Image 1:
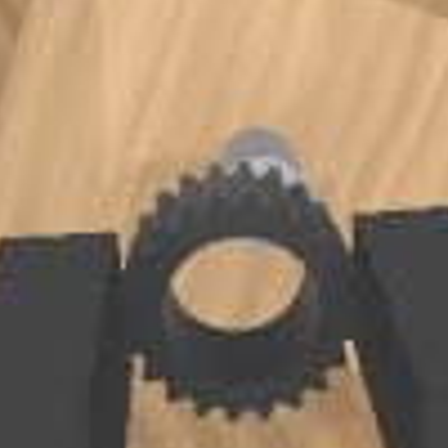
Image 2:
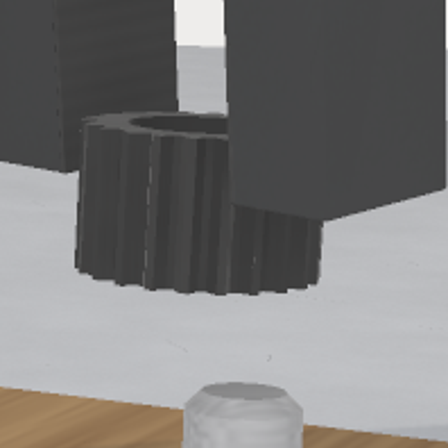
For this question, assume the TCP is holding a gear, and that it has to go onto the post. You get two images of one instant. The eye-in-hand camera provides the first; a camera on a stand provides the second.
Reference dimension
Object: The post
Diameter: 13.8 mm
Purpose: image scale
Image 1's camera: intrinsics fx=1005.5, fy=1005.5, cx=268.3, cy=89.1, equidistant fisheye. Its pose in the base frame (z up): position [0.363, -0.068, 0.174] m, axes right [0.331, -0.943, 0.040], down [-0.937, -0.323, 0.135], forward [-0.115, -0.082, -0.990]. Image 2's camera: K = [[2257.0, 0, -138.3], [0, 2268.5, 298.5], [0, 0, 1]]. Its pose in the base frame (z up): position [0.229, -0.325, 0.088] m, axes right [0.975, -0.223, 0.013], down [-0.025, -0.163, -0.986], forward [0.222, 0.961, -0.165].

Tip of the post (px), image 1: (263, 206)
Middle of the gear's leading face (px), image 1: (236, 266)
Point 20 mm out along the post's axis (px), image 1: (269, 247)
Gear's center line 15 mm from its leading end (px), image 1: (241, 306)
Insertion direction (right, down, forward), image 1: [-0.04, -0.14, 0.99]
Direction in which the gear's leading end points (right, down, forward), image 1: [-0.07, -0.13, 0.99]
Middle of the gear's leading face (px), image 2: (196, 272)
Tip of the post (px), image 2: (244, 391)
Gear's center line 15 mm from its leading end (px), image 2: (203, 143)
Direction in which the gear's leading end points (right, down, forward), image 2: [-0.03, 0.98, 0.19]
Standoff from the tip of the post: 14 mm
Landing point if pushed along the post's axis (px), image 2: (191, 388)
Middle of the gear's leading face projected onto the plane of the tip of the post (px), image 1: (235, 237)
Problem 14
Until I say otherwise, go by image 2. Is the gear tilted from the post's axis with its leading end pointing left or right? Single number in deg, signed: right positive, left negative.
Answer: -1
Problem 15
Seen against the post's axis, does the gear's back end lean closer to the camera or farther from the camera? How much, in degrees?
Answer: Closer, 1°
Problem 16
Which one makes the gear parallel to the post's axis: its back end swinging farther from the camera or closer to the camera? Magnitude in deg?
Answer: Farther, 1°
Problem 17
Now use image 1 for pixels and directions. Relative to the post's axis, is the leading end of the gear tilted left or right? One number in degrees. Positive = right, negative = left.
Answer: -2
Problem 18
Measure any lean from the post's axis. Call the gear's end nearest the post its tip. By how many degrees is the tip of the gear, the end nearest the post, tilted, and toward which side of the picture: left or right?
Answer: 2° to the left
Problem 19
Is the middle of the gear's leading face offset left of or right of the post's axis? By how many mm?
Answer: Left, 4 mm
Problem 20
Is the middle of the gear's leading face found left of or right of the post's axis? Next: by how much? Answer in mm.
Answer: Left, 4 mm
